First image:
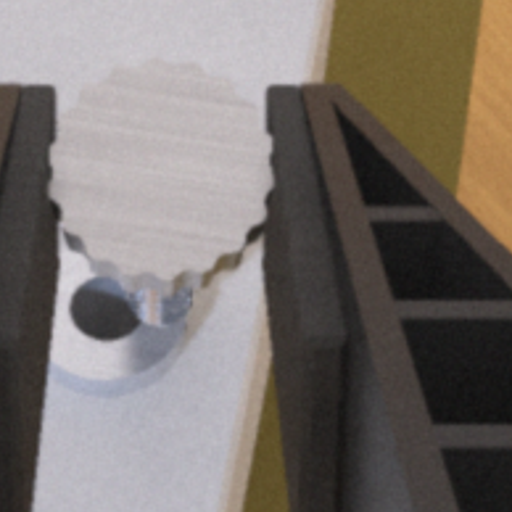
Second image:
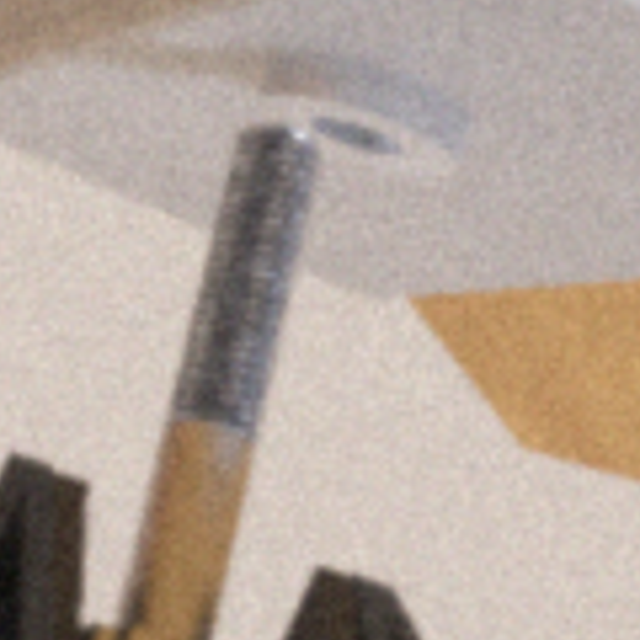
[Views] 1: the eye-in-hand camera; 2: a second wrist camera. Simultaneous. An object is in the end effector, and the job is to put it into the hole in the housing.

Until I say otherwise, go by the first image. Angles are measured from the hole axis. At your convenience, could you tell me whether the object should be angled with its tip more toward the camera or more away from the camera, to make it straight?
Toward

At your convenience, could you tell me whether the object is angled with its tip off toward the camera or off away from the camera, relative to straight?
Away

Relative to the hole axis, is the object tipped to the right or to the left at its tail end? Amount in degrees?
Left, 1°

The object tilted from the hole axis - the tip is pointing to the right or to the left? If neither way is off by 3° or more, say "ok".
ok
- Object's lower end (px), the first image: (161, 292)
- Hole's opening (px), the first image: (107, 307)
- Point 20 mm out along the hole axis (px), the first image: (102, 179)
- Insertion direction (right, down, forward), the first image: [-0.01, 0.56, 0.83]
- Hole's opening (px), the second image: (356, 136)
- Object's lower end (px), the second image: (279, 145)
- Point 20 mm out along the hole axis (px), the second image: (263, 434)
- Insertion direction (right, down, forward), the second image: [0.32, -0.88, 0.34]
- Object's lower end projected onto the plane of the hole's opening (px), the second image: (290, 112)
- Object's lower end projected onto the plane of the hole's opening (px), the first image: (160, 306)
